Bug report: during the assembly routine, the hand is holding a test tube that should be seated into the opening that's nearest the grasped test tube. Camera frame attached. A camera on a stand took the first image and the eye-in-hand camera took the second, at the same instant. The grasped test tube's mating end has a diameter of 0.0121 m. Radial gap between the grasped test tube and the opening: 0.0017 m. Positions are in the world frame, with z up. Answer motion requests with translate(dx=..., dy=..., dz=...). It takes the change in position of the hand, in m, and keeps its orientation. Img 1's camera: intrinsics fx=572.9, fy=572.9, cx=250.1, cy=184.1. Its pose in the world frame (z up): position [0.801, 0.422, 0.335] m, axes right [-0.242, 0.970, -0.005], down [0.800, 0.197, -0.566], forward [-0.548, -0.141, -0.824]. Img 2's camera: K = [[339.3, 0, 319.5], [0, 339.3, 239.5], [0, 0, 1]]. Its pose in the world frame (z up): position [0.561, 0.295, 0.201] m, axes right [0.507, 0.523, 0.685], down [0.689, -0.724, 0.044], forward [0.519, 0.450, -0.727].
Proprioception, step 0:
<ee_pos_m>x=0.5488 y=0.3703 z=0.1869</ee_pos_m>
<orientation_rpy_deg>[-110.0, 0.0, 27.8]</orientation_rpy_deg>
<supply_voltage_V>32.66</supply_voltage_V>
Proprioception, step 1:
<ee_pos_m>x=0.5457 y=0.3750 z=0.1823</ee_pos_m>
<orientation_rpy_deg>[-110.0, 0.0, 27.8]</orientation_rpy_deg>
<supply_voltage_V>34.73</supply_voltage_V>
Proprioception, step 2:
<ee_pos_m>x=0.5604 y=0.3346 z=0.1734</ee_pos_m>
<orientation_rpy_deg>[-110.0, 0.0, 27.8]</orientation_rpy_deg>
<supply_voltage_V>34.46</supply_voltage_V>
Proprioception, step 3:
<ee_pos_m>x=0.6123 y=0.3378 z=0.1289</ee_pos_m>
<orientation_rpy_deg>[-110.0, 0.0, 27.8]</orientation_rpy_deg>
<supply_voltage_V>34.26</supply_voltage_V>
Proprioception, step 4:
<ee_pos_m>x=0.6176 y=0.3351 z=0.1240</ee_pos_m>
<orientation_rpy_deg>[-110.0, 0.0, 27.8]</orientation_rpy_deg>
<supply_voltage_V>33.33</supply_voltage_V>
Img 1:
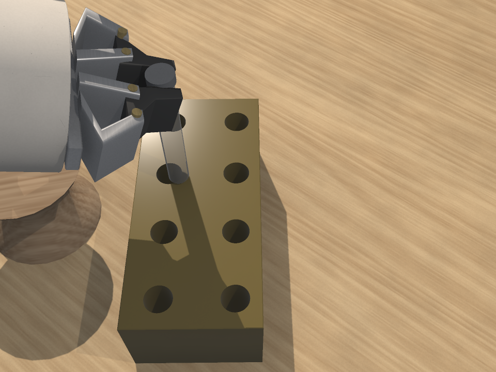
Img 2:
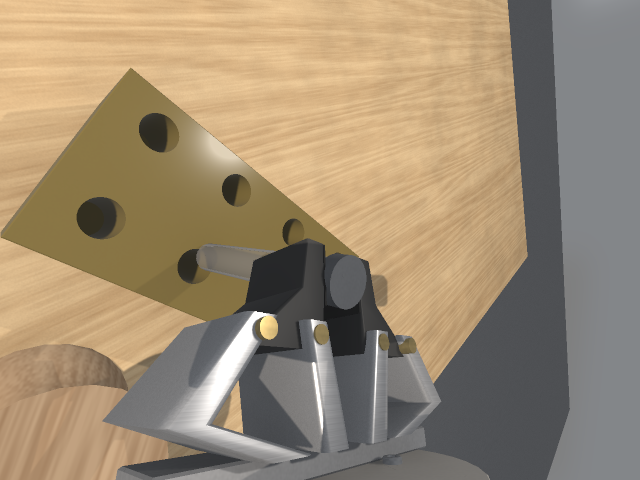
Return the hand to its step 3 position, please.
translate(dx=-0.0053, dy=0.0027, dz=0.0049)

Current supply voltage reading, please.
33.33 V

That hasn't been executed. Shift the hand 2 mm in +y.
translate(dx=0.0000, dy=0.0020, dz=0.0000)

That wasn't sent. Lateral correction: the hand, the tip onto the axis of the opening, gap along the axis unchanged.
translate(dx=-0.0012, dy=-0.0067, dz=0.0000)
